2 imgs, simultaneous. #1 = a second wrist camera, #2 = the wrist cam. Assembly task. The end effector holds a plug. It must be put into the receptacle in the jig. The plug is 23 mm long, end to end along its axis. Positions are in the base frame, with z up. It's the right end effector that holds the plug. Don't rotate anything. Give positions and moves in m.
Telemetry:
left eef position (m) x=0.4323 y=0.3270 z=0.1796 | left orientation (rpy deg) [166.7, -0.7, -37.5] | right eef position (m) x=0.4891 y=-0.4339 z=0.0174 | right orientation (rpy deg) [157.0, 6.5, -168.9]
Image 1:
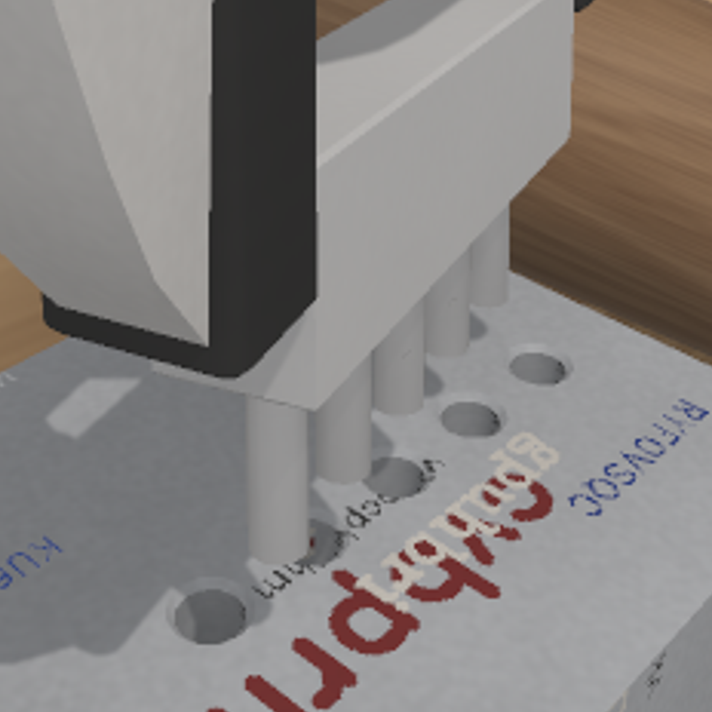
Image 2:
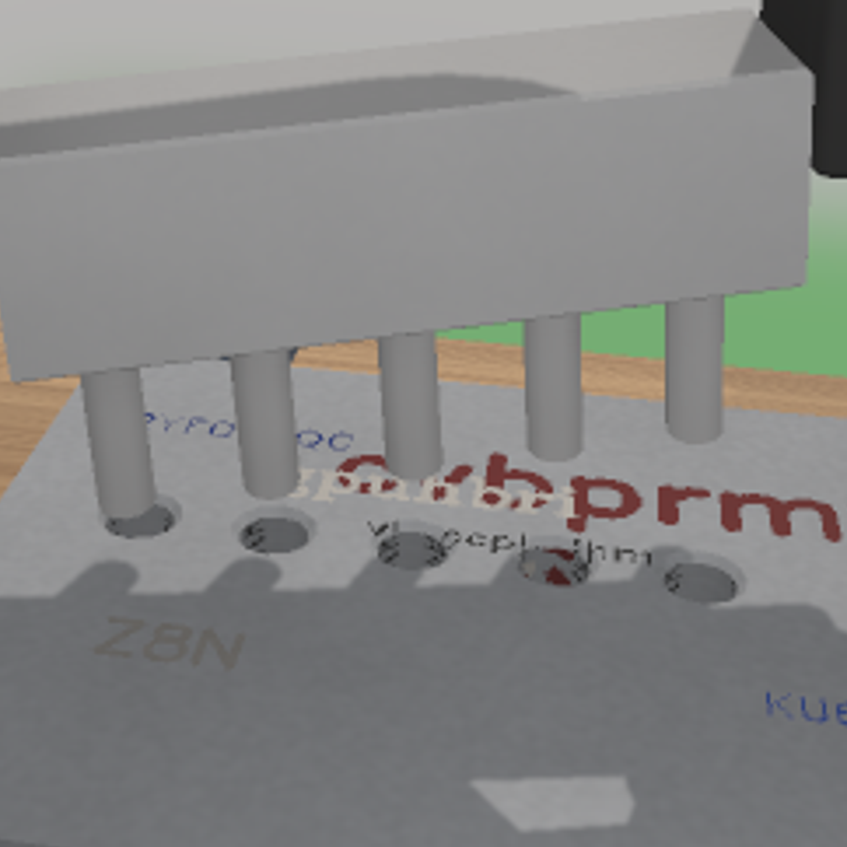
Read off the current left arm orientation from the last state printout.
[166.7, -0.7, -37.5]
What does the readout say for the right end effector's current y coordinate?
-0.4339
